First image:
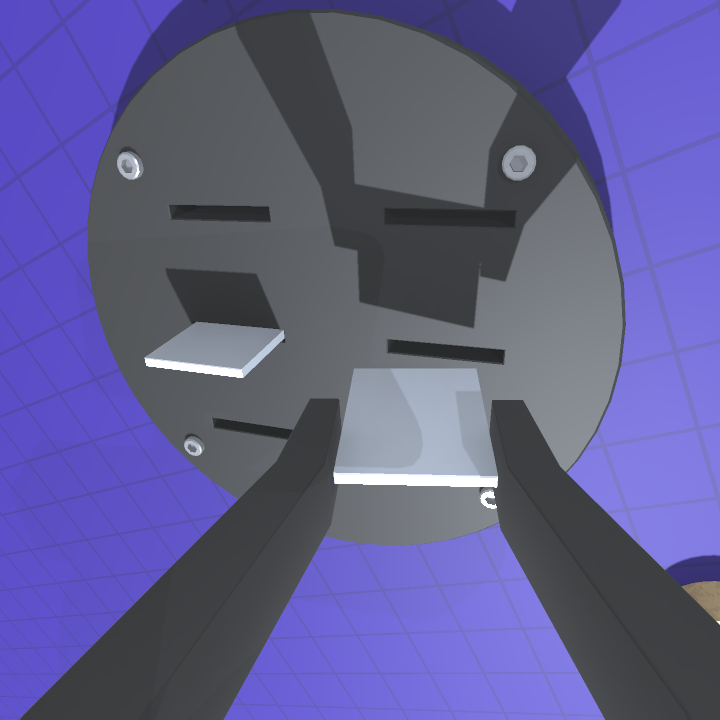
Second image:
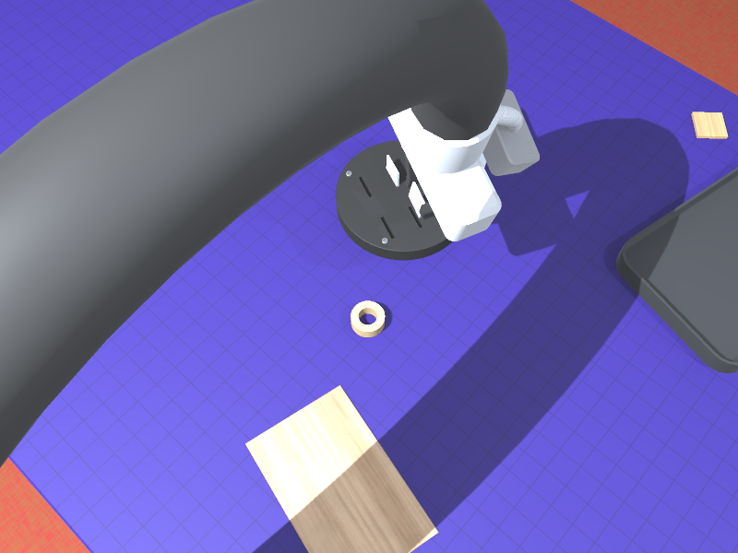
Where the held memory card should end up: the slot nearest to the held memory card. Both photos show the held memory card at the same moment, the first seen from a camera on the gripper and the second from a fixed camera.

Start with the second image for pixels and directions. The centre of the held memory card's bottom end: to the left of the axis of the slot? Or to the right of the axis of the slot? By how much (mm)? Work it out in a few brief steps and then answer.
Leading end at (414, 206), slot at (415, 216)
Gap along the axis ≈ 11.5 mm
Pushed straight in, it lands at (414, 213)
Its miss has a component of 1.6 px to the left
Scale that way ≈ 1.08 px/mm
Offset = 1.6 / 1.08 = 1.5 mm
=> 1.5 mm left
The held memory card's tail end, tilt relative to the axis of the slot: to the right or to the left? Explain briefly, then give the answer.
Leading end at (414, 206)
30 mm back along its center line: (419, 194)
If it were straight, that would be at (416, 187)
The difference has a component of 3.2 px to the right
At about 1.14 px/mm, that's 3.2 / 1.14 = 2.8 mm
Its tail end leans asin(2.8 / 30) = 5° that way, so its leading end points to the left
=> right
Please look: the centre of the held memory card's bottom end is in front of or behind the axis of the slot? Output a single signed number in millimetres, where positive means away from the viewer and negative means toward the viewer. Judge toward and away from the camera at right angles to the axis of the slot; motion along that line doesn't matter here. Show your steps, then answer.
The second image: leading end at (414, 206), slot at (415, 216)
The first image: leading end at (414, 372), slot at (443, 351)
Let g be the gap along the axis, d the offset away from the second image's camera, and s the offset to the right in the second image
s ≈ -1.5 mm
In the second image it looks 9.2 mm out along the axis: 0.54 g + 0.84 d = 9.2
In the first image it looks -3.7 mm across the axis (right is positive): -0.98 d + 0.21 s = -3.7
Solving: g = 11.7 mm, d = 3.5 mm
=> 3.5
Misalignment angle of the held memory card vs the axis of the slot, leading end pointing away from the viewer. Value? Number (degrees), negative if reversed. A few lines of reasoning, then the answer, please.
If it were straight, the held memory card would be seen about 34° from end-on
It's seen about 22° from end-on
Its tail end leans 34 - 22 = 12° toward the viewer, so its leading end points away from the viewer
=> 12
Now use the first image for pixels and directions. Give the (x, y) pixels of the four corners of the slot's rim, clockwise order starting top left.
(387, 339), (503, 350), (502, 363), (387, 352)
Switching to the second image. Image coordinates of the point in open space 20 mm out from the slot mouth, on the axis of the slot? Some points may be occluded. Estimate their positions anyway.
(416, 204)
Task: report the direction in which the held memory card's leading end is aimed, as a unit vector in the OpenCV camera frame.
[-0.07, 0.27, 0.96]
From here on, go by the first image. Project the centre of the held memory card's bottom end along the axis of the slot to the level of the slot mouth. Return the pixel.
(426, 347)
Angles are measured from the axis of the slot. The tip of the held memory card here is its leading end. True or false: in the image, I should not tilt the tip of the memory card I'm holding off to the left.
True
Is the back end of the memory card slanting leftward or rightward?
It slants rightward.
